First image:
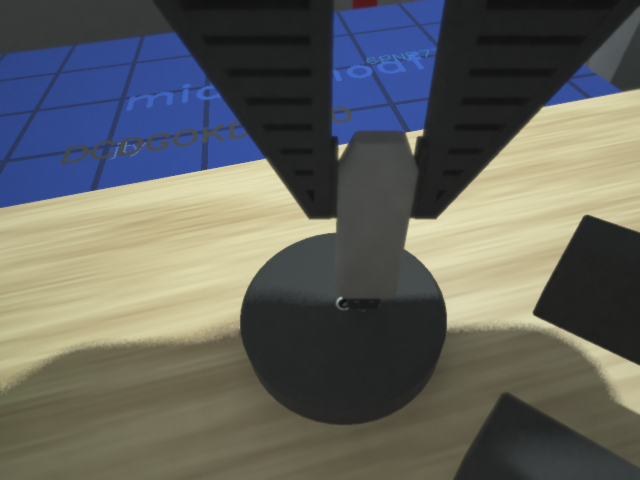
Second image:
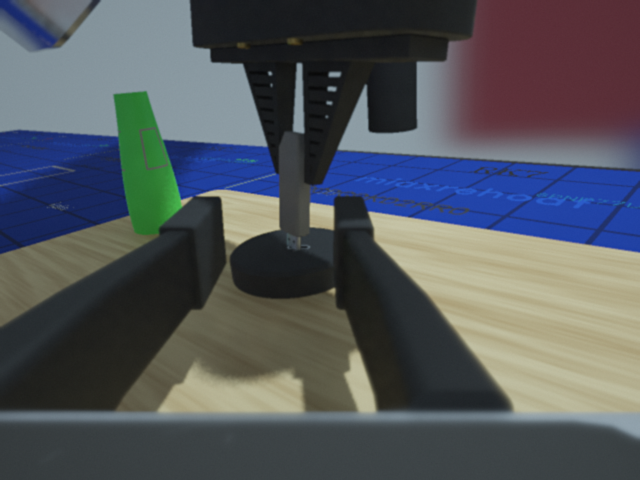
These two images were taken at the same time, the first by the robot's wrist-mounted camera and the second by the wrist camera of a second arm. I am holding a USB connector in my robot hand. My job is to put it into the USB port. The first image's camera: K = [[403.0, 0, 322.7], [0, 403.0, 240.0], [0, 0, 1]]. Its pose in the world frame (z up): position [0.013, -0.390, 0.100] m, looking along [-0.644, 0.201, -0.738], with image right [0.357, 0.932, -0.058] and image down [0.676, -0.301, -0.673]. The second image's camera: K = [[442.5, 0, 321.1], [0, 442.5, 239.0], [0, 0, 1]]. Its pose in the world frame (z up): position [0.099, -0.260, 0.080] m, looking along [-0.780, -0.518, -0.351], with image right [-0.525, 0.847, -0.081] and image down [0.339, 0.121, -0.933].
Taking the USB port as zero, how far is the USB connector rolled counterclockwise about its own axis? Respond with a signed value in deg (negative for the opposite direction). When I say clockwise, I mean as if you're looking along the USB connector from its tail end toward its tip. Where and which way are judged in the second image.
-37
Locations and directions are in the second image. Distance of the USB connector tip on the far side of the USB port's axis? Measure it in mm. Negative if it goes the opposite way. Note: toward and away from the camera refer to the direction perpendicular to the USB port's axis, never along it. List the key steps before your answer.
The second image: tip at (293, 247), USB port at (298, 247)
The first image: tip at (362, 305), USB port at (352, 297)
Let g be the gap along the axis, d the offset away from the second image's camera, and s the offset to the right in the second image
s ≈ -2.0 mm
In the second image it looks 0.2 mm out along the axis: 0.93 g + 0.36 d = 0.2
In the first image it looks 2.6 mm across the axis (right is positive): -0.87 d + 0.49 s = 2.6
Solving: g = 1.8 mm, d = -4.1 mm
So: -4.1
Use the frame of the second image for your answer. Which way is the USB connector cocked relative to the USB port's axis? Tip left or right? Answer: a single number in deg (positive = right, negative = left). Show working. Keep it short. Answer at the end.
Tip at (293, 247)
30 mm back along its center line: (294, 176)
If it were straight, that would be at (286, 176)
The difference has a component of 8.6 px right
At about 2.54 px/mm, that's 8.6 / 2.54 = 3.4 mm
Its tail end leans asin(3.4 / 30) = 7° that way, so its tip points left
So: -7
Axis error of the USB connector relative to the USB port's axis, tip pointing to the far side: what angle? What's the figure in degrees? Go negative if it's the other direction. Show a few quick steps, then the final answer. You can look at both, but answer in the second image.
Tip at (293, 247)
30 mm back along its center line: (294, 176)
If it were straight, that would be at (286, 176)
The difference has a component of 0.0 px to the far side
At about 0.54 px/mm, that's 0.0 / 0.54 = 0.0 mm
Its tail end leans asin(0.0 / 30) = 0° that way
So: 0
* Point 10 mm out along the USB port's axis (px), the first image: (352, 274)
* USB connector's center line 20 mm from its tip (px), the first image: (368, 248)
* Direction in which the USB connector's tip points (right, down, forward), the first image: [0.00, 0.74, 0.67]
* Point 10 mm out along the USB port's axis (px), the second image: (296, 225)
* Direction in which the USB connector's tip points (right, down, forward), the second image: [-0.03, 0.94, 0.34]
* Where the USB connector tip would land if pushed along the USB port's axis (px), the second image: (294, 251)
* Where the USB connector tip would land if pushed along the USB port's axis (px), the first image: (362, 309)
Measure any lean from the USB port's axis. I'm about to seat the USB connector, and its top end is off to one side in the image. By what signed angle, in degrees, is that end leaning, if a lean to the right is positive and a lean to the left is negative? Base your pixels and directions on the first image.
3°
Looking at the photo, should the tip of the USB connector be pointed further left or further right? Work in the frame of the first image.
It should be pointed further right.
